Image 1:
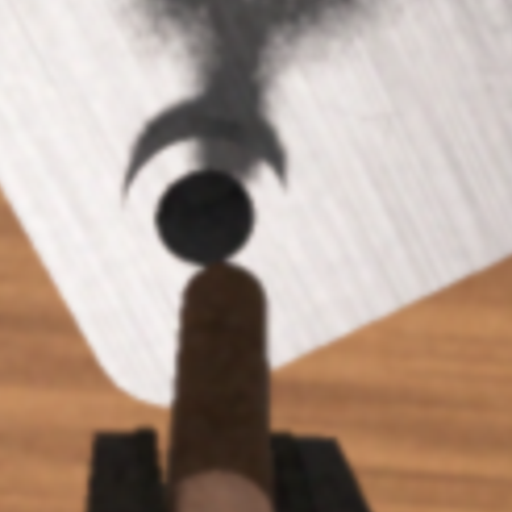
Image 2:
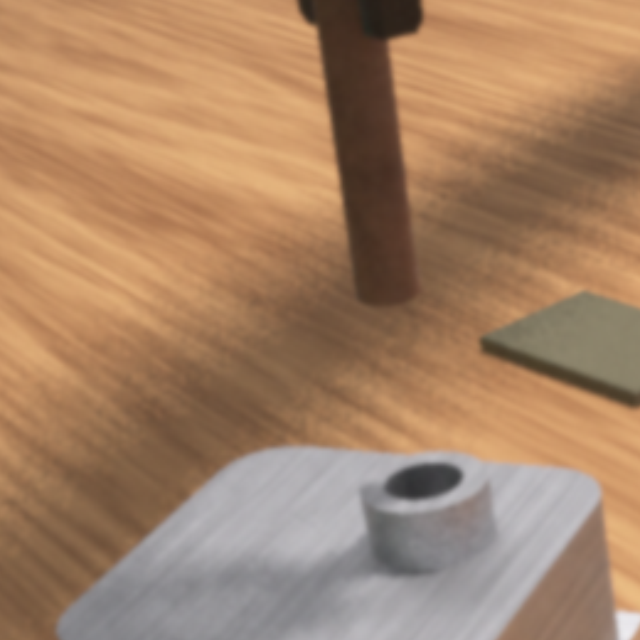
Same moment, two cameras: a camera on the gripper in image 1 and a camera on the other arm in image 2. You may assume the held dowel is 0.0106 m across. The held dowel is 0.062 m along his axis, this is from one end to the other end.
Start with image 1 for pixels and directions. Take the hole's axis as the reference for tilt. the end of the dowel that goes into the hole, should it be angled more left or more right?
left
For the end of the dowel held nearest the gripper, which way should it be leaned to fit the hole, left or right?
right
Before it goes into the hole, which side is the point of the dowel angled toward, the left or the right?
It's angled toward the right.
